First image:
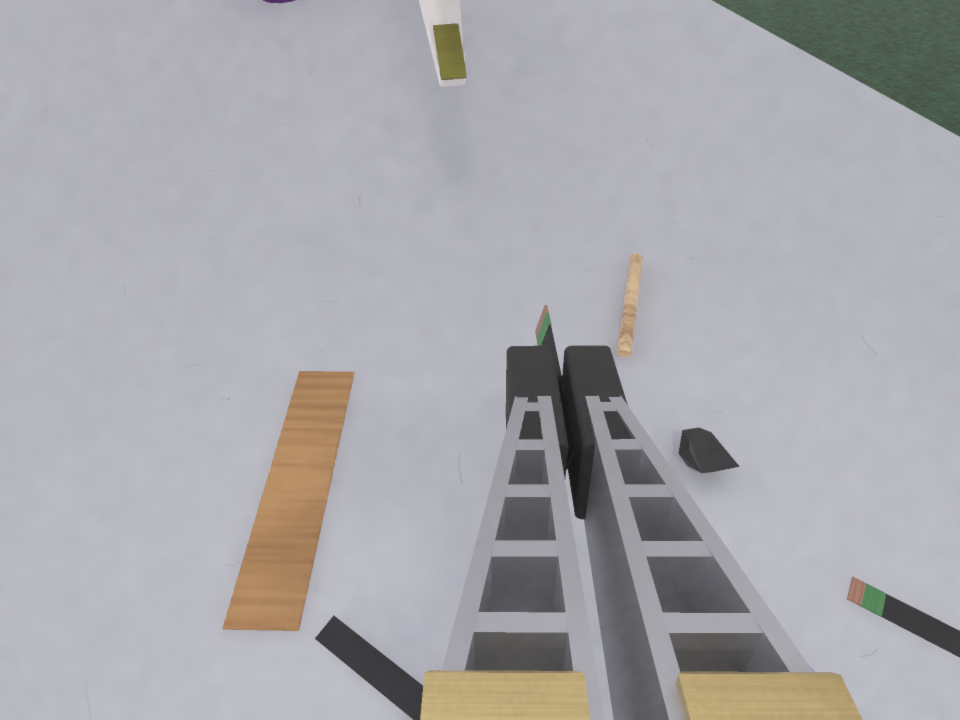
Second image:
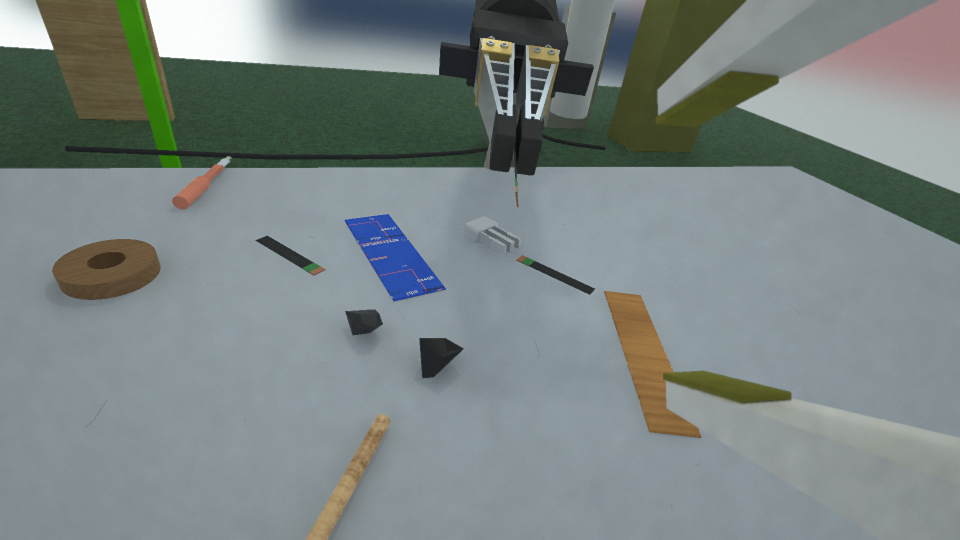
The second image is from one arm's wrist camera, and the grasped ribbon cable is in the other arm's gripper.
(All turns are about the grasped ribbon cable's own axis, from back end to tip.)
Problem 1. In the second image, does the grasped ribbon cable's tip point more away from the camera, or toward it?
toward
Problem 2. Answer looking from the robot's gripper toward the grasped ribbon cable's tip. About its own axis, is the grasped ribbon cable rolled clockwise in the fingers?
yes
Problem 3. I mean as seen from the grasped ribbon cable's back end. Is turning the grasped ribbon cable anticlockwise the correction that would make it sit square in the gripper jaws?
yes
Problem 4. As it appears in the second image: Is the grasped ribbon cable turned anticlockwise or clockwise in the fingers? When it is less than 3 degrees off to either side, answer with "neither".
anticlockwise
